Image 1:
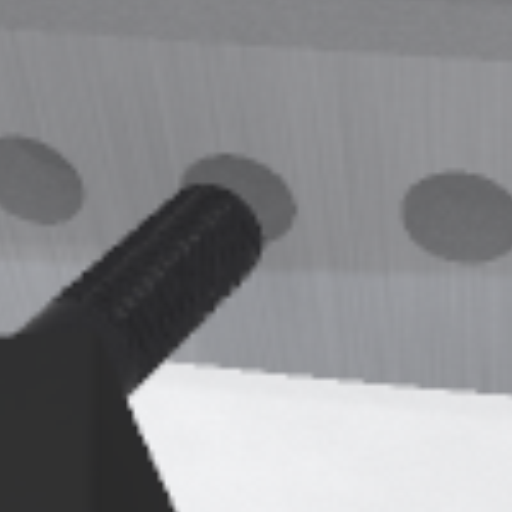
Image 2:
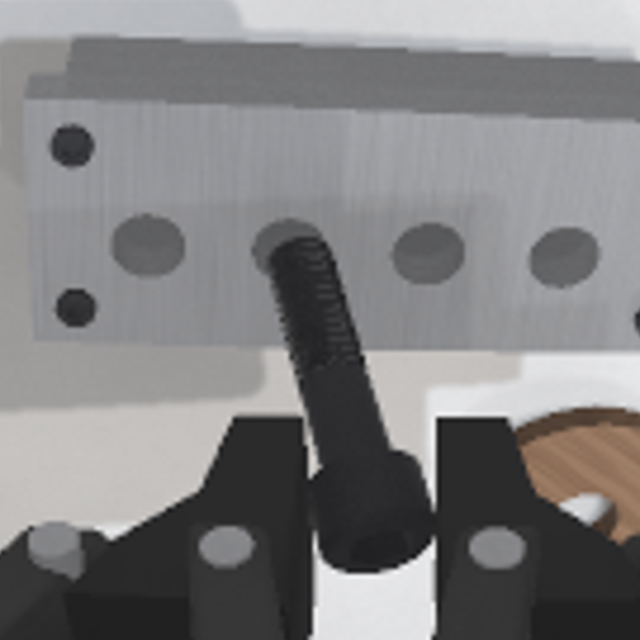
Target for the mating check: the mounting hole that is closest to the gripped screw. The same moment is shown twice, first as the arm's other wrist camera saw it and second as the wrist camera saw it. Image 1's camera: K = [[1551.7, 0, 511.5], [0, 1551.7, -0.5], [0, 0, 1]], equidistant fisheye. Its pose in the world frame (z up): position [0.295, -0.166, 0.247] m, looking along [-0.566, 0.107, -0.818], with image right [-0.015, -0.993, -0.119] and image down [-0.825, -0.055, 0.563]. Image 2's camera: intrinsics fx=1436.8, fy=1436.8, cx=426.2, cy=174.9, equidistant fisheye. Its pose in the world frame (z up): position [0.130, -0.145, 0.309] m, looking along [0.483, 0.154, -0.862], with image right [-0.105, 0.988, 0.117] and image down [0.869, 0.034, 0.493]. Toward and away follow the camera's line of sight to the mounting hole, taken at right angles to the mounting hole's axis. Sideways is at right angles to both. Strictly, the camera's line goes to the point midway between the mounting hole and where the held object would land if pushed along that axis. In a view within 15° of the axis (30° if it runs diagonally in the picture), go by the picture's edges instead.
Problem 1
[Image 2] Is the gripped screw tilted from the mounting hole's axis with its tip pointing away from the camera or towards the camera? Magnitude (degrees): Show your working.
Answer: If it were straight, the gripped screw would be seen about 33° from end-on
It's seen about 50° from end-on
Its back end leans 50 - 33 = 17° away from the camera, so its tip points towards the camera
Final answer: Towards, 17 deg

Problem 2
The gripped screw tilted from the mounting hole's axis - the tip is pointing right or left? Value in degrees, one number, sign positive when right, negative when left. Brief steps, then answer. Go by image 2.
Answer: Tip at (299, 258)
30 mm back along its center line: (360, 472)
If it were straight, that would be at (312, 422)
The difference has a component of 44.8 px right
At about 9.92 px/mm, that's 44.8 / 9.92 = 4.5 mm
Its back end leans asin(4.5 / 30) = 9° that way, so its tip points left
Final answer: -9

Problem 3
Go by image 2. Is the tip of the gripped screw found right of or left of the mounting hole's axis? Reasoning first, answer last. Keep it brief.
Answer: Tip at (299, 258), mounting hole at (289, 250)
Gap along the axis ≈ 2.6 mm
Pushed straight in, it lands at (298, 246)
Its miss has a component of 9.0 px right
Scale that way ≈ 8.51 px/mm
Offset = 9.0 / 8.51 = 1.1 mm
Final answer: Right

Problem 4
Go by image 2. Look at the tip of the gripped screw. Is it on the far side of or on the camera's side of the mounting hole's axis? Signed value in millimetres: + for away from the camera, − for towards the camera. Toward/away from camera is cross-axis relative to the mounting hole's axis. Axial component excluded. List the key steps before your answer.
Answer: Image 2: tip at (299, 258), mounting hole at (289, 250)
Image 1: tip at (216, 230), mounting hole at (237, 200)
Let g be the gap along the axis, d the offset away from image 2's camera, and s the offset to the right in image 2
s ≈ 1.1 mm
In image 2 it looks 0.9 mm out along the axis: 0.54 g + 0.84 d = 0.9
In image 1 it looks 2.5 mm out along the axis: 0.71 g - 0.61 d + 0.34 s = 2.5
Solving: g = 2.5 mm, d = -0.5 mm
Final answer: -0.5

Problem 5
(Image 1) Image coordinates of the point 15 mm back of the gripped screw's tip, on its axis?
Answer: (111, 329)

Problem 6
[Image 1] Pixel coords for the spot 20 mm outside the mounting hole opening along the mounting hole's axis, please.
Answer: (160, 406)

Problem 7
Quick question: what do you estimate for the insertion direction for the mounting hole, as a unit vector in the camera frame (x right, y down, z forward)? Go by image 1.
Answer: [0.12, -0.56, 0.82]

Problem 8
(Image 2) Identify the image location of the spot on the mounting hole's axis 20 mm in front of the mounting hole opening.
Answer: (296, 352)

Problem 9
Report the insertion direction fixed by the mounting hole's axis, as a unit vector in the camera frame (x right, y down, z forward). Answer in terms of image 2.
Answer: [-0.12, -0.49, 0.86]

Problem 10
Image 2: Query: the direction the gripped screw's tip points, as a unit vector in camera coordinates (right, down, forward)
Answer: [-0.26, -0.70, 0.66]

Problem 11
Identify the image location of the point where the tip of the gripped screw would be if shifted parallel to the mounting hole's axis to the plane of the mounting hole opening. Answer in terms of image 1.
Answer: (225, 206)
